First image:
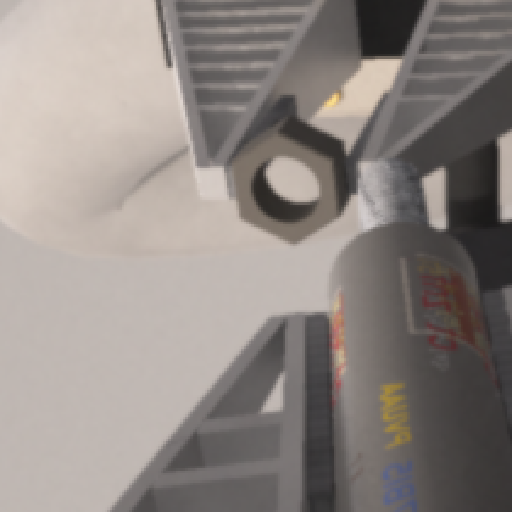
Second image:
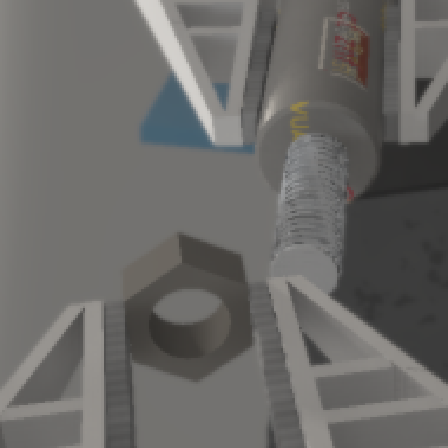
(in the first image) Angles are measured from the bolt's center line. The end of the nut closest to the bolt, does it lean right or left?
It leans left.

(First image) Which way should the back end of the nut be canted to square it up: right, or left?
It should be canted left.

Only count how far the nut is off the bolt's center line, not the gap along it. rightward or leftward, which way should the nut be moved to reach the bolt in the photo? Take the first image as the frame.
rightward

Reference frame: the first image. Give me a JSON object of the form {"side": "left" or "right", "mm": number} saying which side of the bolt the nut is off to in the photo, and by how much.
{"side": "left", "mm": 12.6}

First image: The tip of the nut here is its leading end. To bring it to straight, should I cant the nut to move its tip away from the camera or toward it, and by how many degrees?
Tip away from the camera, 5°

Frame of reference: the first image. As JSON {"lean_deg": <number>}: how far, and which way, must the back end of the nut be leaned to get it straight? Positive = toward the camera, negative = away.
{"lean_deg": 5}

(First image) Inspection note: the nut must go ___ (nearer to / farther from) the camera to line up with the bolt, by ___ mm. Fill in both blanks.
Nearer to, 1.7 mm

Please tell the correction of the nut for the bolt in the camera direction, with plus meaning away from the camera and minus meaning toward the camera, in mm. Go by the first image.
-1.7 mm

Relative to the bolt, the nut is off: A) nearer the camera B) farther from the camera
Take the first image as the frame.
B
